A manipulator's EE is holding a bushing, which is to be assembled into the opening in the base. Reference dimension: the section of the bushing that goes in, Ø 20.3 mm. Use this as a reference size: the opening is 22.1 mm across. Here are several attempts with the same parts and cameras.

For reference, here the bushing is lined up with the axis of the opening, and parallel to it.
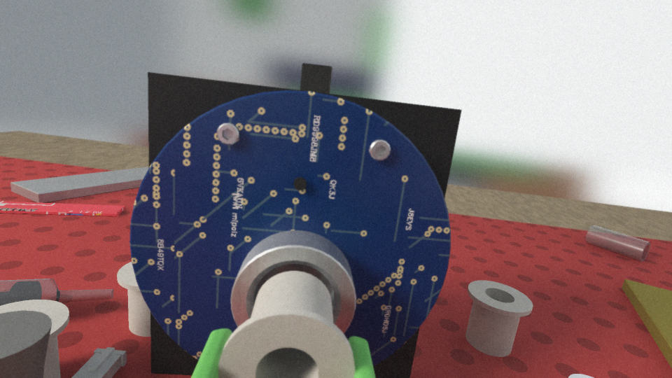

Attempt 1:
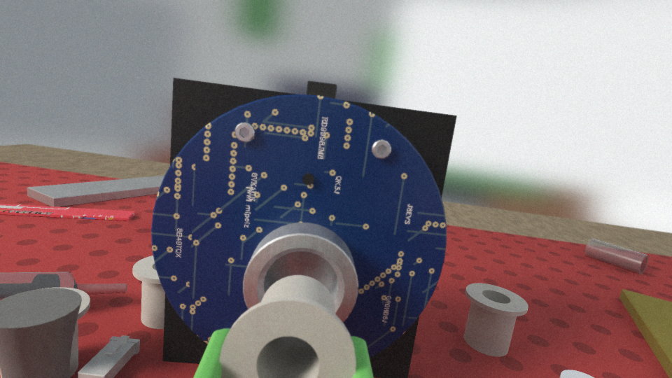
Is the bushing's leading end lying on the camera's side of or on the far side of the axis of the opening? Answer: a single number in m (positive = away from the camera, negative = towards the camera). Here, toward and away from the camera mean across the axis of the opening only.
0.0021
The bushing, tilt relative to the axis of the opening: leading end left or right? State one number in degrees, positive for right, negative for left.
2
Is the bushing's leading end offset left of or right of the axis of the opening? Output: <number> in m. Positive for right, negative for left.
-0.0002
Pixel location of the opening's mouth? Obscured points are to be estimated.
x=300, y=289

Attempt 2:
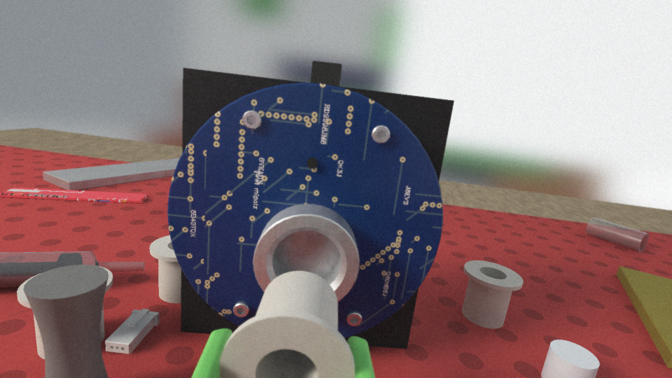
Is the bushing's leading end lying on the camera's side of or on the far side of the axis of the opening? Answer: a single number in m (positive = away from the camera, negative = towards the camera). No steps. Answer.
0.0025
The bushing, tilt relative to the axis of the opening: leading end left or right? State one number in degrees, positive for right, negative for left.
2
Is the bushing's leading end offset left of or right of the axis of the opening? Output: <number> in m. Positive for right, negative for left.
-0.0006
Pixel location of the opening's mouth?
x=306, y=265

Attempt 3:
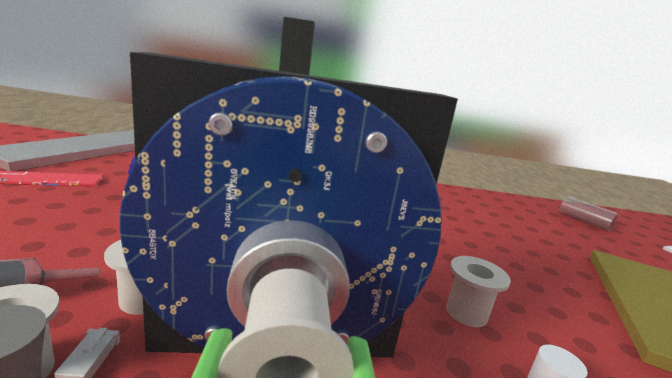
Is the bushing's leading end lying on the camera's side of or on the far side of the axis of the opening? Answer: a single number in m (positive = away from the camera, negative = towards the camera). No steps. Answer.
-0.0003
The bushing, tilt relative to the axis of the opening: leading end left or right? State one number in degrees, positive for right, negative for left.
0
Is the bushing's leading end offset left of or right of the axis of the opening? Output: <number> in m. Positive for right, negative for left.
0.0000
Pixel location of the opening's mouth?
x=289, y=293
